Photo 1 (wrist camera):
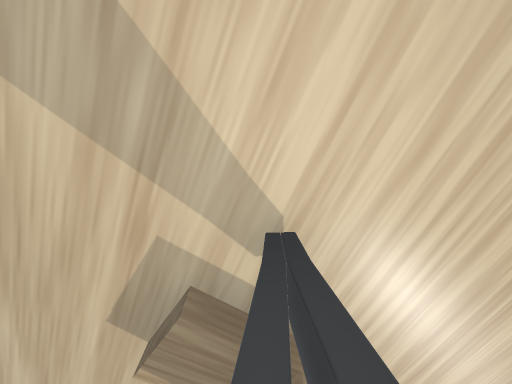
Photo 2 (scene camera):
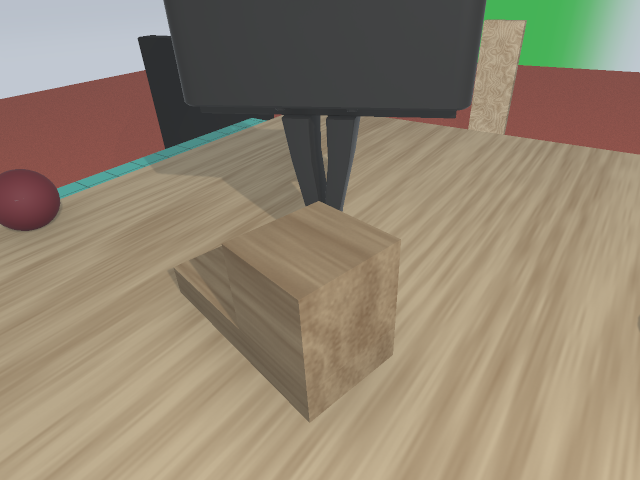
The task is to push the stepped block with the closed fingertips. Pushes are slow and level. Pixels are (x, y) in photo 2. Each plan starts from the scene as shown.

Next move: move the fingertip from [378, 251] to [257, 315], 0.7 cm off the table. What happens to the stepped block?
It slides, and turns counterclockwise by about 40° (seen from above).

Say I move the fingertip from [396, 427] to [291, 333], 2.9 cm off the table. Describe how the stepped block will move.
It slides, and turns clockwise by about 15° (seen from above).

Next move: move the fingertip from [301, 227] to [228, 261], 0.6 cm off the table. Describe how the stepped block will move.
It slides, and turns counterclockwise by about 20° (seen from above).

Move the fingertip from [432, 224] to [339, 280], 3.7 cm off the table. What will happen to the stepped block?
It slides, and turns clockwise by about 20° (seen from above).

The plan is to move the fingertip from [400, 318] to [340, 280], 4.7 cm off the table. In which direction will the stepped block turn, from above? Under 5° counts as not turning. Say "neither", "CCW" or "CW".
neither

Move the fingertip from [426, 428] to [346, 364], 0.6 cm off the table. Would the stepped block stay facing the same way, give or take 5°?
Yes.
